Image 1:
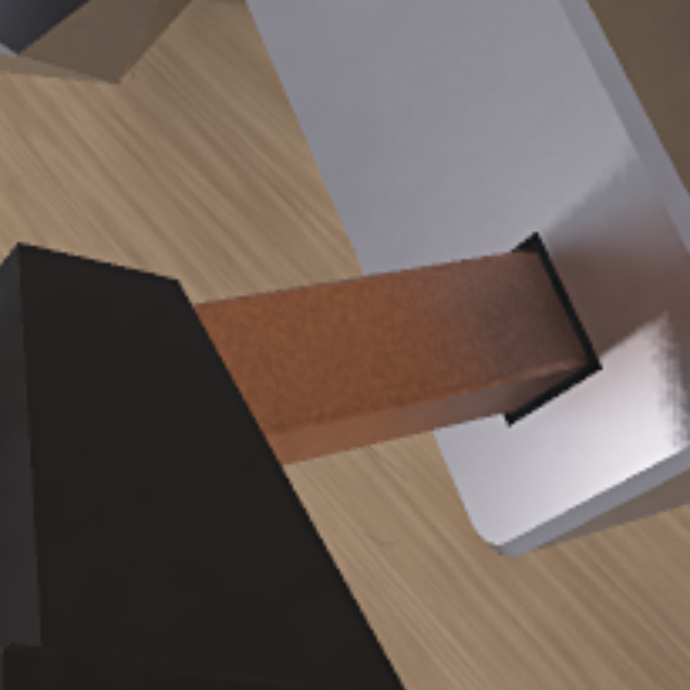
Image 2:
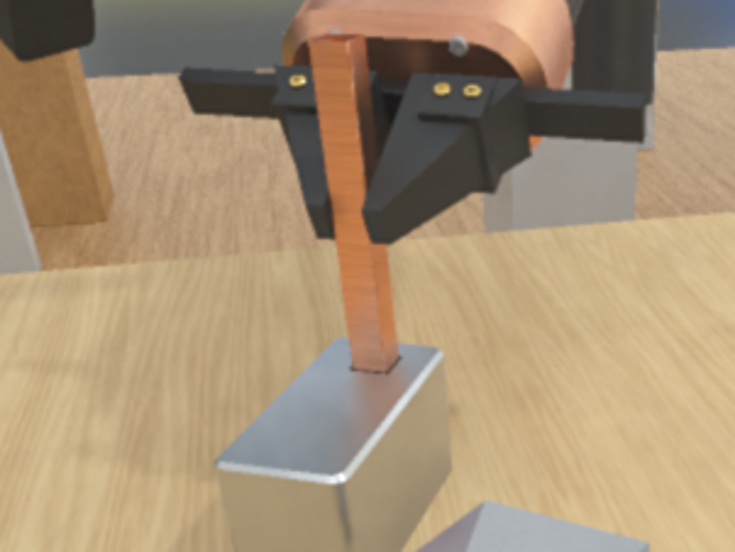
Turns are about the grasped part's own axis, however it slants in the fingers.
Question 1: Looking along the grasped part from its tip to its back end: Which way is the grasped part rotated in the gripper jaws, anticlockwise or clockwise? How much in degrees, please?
0°
